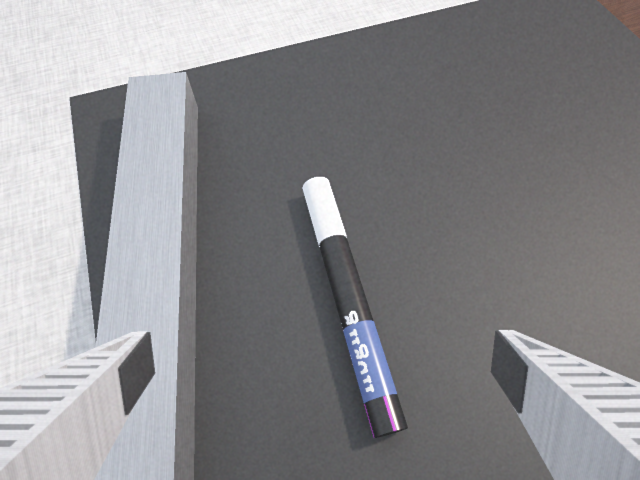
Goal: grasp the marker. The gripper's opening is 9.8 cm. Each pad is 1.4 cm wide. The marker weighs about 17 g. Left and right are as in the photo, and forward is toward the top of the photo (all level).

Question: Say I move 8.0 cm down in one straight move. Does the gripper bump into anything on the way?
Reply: Yes

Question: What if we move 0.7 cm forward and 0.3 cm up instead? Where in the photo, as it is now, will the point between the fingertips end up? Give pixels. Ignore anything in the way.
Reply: (322, 323)

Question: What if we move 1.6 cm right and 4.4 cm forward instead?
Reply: (369, 222)

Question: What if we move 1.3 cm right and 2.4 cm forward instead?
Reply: (363, 275)
